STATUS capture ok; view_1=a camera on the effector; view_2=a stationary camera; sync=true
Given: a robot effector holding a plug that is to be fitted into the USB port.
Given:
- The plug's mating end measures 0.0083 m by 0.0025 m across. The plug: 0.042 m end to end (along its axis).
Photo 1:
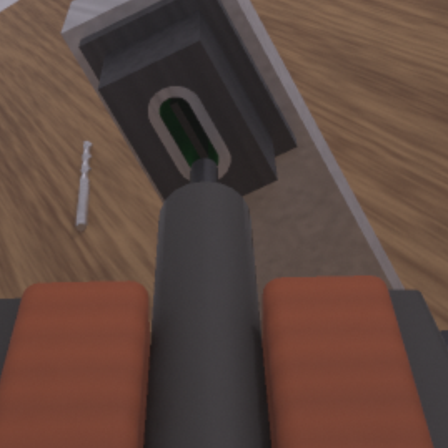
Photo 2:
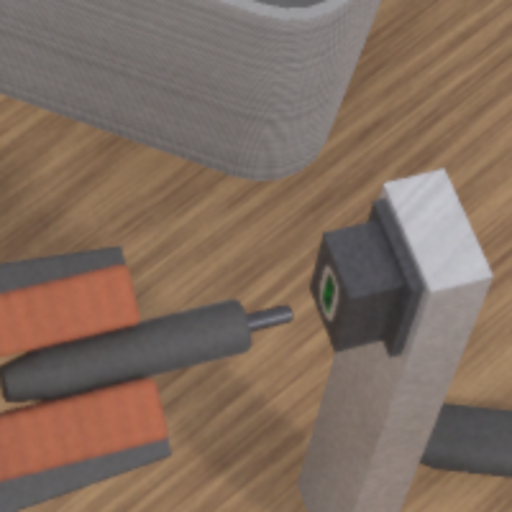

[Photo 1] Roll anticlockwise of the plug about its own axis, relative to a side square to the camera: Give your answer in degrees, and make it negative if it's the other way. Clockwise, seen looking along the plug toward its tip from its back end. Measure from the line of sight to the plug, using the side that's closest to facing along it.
0
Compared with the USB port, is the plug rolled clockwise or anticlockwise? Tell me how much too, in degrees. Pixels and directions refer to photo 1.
Clockwise, 27 degrees
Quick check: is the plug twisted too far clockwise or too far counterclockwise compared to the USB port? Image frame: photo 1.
clockwise
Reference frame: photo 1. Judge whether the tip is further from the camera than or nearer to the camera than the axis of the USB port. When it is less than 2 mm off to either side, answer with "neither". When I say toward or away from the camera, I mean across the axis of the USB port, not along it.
Further
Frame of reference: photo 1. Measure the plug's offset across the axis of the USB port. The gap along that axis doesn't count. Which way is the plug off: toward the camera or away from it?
Away from the camera, 3.0 mm.
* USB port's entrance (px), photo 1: (189, 135)
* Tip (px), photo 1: (204, 197)
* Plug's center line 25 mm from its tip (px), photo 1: (207, 403)
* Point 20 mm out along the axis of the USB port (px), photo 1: (187, 263)
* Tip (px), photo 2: (285, 313)
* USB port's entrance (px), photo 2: (328, 293)
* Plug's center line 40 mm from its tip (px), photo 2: (15, 381)
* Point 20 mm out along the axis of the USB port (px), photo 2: (195, 326)
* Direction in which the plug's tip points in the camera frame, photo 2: [0.96, -0.21, 0.19]
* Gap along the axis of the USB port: 0.61 cm
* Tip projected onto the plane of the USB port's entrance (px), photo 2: (325, 303)
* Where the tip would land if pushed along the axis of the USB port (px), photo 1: (204, 163)
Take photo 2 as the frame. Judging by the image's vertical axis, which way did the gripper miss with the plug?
Down
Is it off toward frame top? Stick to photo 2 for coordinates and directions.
No
